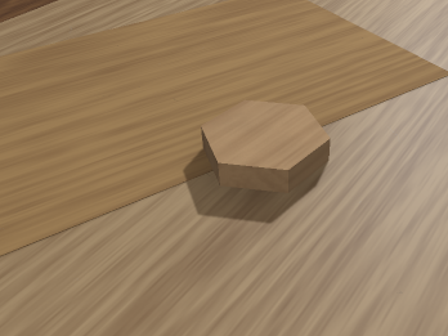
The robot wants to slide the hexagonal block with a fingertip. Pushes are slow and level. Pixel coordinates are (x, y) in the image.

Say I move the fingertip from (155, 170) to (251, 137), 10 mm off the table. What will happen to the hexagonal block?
It slides, and turns clockwise by about 10° (seen from above).
